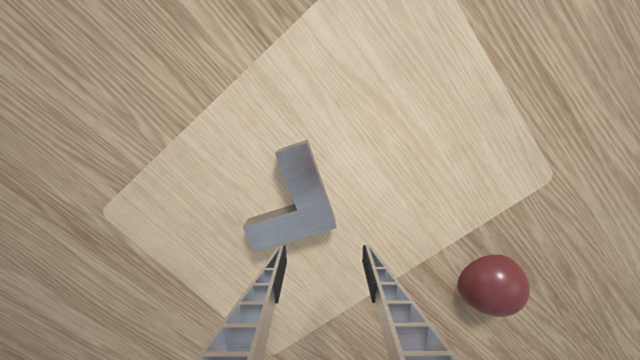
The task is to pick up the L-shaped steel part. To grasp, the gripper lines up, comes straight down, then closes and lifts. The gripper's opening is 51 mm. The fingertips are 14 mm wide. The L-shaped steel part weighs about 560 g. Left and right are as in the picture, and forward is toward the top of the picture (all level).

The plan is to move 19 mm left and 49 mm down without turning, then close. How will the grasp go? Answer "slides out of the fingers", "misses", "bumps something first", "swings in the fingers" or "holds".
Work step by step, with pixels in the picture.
Open fingertips: (272, 220) and (332, 219)
Their height above the table: 32 mm
Way in: clear.
Between the pads: nothing. They close 14 mm short of it.
Answer: misses
